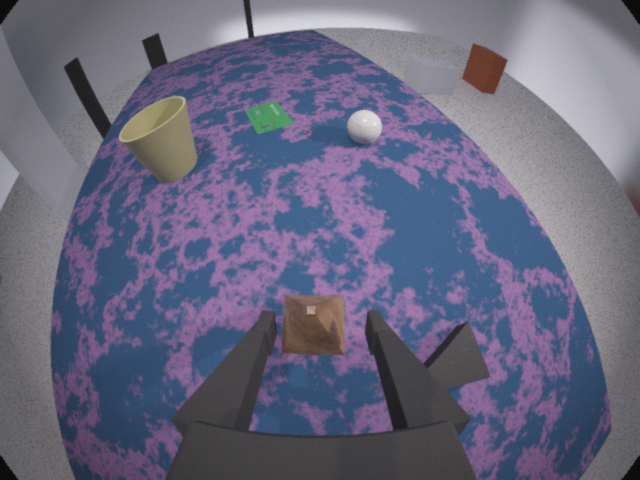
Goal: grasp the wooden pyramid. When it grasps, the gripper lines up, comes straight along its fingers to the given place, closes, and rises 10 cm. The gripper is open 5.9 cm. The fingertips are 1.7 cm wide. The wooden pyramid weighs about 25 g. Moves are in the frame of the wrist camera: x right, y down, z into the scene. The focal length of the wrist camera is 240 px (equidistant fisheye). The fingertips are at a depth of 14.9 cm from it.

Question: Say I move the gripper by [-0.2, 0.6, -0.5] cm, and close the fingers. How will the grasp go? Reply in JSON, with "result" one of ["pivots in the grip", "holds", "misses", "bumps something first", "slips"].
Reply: {"result": "slips"}

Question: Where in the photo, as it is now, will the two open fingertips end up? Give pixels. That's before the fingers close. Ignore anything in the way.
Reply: [271, 333] and [363, 334]

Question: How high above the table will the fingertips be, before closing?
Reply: 3.1 cm

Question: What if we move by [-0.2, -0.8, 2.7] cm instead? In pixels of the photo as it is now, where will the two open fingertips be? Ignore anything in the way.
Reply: [279, 300] and [357, 300]

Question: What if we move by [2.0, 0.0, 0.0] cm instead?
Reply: [307, 323] and [395, 321]
